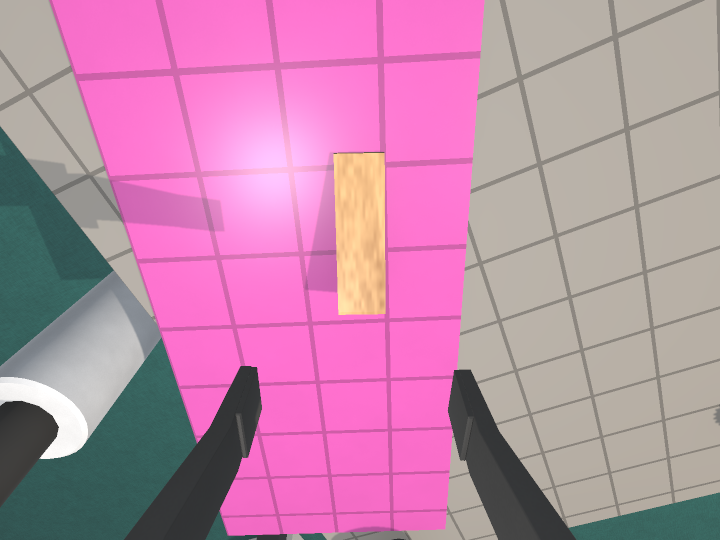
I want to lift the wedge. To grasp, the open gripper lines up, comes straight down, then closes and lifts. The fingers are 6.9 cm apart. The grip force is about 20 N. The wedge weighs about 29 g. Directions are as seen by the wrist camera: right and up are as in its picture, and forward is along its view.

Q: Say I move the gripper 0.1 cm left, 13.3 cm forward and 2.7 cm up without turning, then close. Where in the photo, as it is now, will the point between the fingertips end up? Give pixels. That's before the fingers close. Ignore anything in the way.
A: [356, 293]

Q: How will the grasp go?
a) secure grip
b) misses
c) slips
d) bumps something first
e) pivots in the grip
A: a
